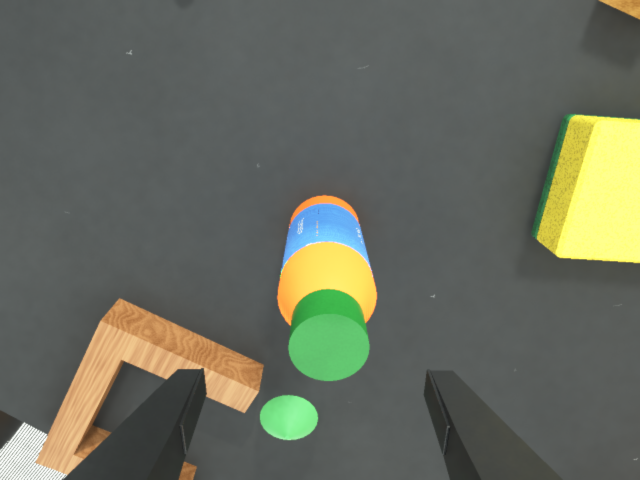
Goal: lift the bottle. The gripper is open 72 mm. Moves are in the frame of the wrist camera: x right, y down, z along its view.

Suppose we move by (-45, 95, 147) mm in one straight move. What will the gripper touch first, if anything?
Nothing
